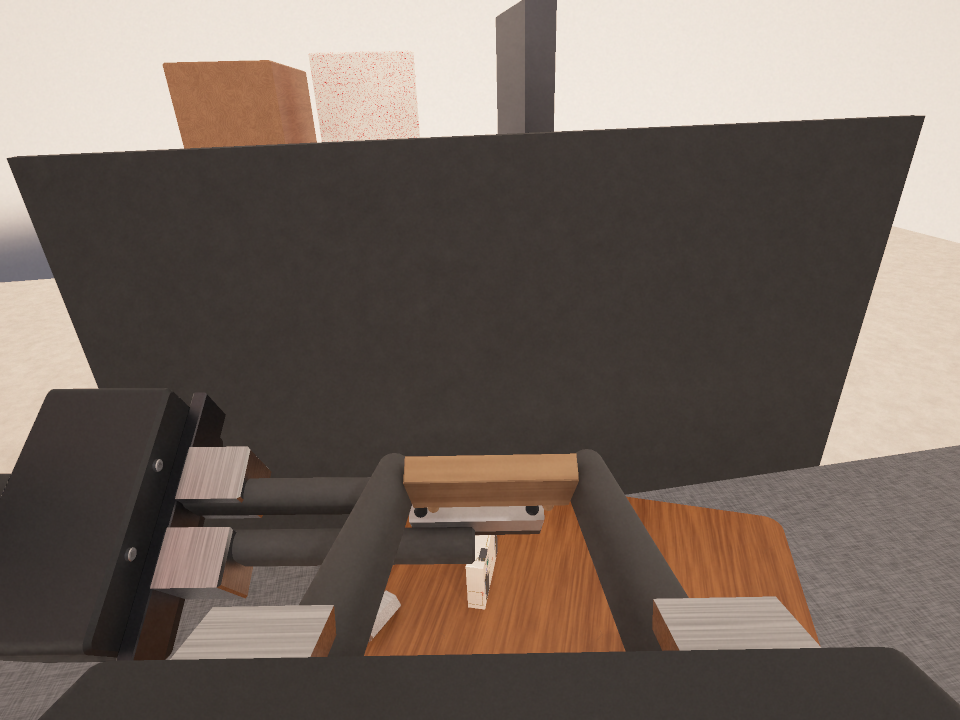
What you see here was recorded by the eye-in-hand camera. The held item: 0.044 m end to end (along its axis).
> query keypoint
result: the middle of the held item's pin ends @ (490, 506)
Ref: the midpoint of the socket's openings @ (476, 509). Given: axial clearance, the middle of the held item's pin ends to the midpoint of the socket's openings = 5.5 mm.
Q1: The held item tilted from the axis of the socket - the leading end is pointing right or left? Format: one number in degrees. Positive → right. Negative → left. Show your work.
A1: Leading end at (490, 506)
30 mm back along its center line: (490, 481)
If it were straight, that would be at (490, 481)
The difference has a component of 0.7 px right
At about 2.92 px/mm, that's 0.7 / 2.92 = 0.2 mm
Its tail end leans asin(0.2 / 30) = 0° that way
Answer: 0

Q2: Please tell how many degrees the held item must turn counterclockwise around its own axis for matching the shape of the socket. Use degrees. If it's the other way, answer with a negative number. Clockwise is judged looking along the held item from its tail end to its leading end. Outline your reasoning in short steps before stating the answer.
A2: Across its leading end, its midline runs from (428, 507) to (553, 505)
Matched to the socket, that would run from (428, 507) to (553, 505)
So it's rolled about 0°
Answer: 0

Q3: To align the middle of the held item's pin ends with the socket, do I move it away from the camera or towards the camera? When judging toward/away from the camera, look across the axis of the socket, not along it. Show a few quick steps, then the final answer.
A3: Leading end at (490, 506), socket at (476, 509)
Gap along the axis ≈ 5.5 mm
Pushed straight in, it lands at (490, 510)
Its miss has a component of 1.7 px towards the camera
Scale that way ≈ 2.5 px/mm
Offset = 1.7 / 2.5 = 0.7 mm
Answer: Away

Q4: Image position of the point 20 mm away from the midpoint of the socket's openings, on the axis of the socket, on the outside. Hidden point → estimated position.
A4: (474, 494)

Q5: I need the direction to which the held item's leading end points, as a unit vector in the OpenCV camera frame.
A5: [0.01, 0.51, 0.86]

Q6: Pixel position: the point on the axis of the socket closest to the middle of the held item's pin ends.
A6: (476, 505)
